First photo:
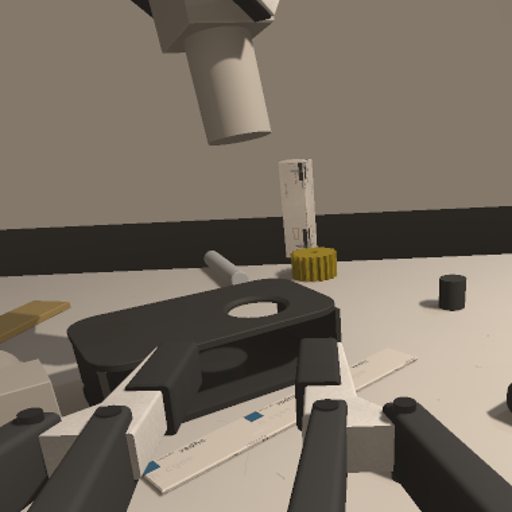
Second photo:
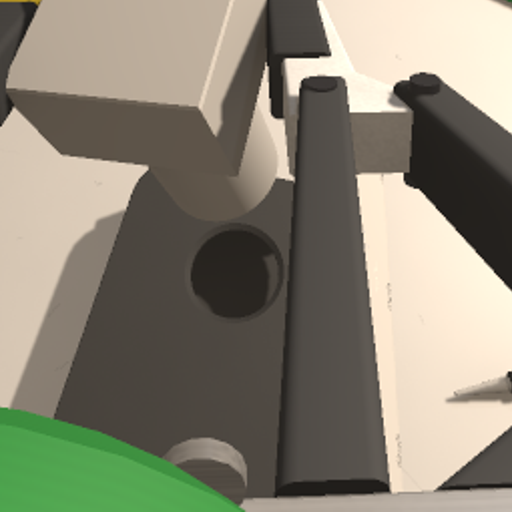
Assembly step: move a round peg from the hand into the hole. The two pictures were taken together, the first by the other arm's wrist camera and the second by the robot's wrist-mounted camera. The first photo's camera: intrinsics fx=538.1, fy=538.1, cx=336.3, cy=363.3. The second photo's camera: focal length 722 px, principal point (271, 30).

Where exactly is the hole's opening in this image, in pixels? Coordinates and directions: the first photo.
(256, 306)
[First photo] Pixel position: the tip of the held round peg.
(240, 138)
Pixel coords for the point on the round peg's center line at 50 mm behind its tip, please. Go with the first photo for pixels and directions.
(211, 14)
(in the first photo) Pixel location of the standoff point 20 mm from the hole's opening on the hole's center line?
(252, 268)
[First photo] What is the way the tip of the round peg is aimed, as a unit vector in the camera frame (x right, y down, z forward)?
[0.19, 0.93, 0.30]
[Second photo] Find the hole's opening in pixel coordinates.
(234, 271)
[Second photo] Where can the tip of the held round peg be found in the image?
(221, 166)
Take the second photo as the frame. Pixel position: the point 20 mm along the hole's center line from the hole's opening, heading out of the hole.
(232, 251)
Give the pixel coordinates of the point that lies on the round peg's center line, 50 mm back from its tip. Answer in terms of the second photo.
(160, 61)
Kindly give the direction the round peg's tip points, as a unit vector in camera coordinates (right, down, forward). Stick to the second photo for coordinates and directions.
[0.19, 0.57, 0.80]
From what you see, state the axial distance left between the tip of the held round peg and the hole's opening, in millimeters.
80.1 mm
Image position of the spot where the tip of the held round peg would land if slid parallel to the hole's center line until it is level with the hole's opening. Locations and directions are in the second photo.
(234, 266)
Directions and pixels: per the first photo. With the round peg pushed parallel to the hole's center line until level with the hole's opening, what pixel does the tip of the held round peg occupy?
(258, 305)
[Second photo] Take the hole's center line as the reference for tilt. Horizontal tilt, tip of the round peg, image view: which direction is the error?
Right
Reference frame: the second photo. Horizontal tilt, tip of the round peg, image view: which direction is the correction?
Left
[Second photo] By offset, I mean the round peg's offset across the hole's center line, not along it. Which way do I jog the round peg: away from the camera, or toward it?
toward
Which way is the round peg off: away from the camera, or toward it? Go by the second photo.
away
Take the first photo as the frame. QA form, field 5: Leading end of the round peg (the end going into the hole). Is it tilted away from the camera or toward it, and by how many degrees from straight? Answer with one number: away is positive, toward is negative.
-8.7°
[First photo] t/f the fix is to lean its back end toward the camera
true
